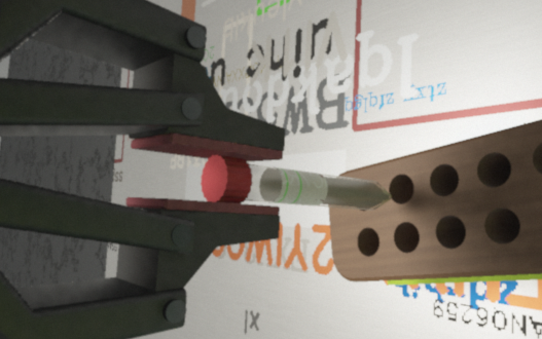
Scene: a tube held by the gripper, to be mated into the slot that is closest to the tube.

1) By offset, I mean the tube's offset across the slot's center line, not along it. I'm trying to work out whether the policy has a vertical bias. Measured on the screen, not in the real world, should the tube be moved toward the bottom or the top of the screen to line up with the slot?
Top
